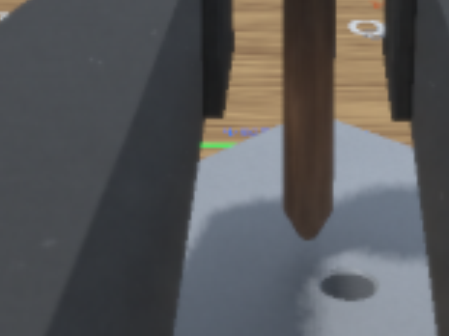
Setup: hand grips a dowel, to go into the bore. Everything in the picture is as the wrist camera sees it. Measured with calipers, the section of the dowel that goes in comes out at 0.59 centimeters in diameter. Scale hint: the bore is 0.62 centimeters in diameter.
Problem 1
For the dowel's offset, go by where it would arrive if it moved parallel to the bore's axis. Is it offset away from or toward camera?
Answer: Away

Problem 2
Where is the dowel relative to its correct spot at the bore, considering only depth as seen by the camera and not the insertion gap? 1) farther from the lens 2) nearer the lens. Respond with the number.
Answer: 1

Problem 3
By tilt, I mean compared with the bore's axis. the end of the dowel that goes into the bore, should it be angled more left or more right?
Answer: left

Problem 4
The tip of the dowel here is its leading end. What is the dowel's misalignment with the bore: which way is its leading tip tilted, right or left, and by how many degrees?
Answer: Right, 2 degrees

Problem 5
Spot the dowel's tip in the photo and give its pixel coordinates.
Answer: (308, 235)

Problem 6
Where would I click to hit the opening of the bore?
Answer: (348, 283)

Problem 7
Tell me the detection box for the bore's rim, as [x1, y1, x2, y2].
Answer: [320, 269, 375, 298]

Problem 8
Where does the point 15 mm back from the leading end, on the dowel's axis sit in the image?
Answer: (308, 117)

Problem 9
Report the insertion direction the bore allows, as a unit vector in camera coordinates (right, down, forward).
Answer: [-0.05, 0.96, 0.28]

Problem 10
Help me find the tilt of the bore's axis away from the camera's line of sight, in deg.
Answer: 60

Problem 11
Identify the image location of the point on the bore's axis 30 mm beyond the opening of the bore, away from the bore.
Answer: (364, 31)

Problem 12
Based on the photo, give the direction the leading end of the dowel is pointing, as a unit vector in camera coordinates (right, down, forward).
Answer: [-0.01, 0.96, 0.29]

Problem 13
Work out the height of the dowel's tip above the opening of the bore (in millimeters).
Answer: 2

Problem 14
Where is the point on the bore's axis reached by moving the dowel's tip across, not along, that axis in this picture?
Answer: (349, 270)

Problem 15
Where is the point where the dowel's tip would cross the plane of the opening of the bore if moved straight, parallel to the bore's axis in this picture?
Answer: (307, 248)
